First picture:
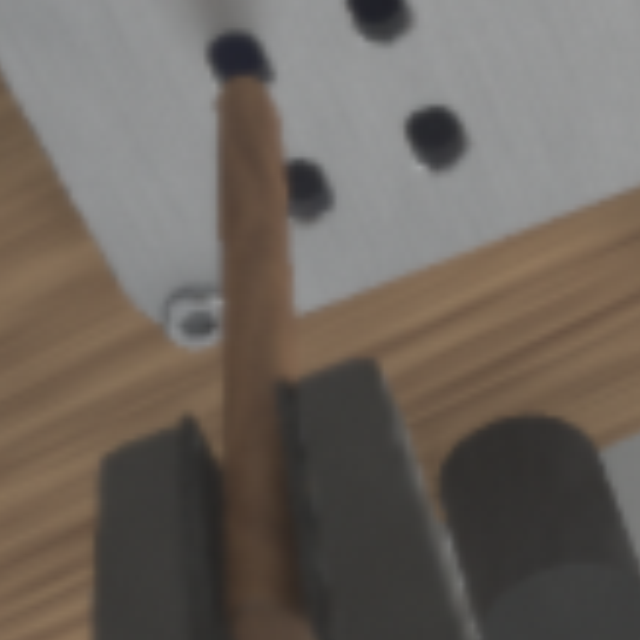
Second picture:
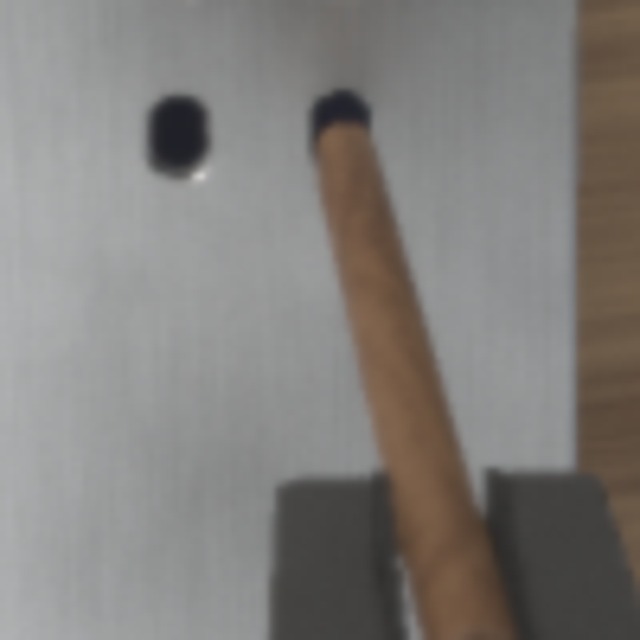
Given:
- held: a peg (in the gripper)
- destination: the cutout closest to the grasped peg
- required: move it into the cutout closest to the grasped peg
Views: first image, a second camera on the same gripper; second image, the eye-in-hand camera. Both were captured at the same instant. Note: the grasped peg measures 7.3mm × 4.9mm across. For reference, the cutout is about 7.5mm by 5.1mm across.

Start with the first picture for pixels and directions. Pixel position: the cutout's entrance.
[238, 66]
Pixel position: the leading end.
[248, 109]
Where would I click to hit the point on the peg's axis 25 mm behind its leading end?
[256, 273]
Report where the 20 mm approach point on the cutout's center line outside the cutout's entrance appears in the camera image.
[270, 203]
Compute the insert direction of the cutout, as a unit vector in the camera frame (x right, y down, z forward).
[-0.07, -0.49, 0.87]
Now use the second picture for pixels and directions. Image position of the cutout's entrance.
[341, 134]
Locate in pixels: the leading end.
[345, 162]
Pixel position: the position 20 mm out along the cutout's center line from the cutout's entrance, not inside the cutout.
[353, 222]
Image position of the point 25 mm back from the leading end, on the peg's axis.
[385, 320]
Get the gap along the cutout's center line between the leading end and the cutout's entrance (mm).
7
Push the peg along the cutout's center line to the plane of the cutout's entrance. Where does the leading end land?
[341, 134]
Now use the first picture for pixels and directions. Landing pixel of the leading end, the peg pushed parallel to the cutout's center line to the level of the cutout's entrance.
[238, 66]
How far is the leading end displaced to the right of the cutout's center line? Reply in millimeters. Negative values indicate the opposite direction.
0
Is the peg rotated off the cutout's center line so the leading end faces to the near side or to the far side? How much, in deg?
6° to the far side
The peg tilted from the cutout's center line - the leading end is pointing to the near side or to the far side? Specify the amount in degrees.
6° to the far side
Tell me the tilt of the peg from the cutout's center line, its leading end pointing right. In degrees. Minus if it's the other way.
5
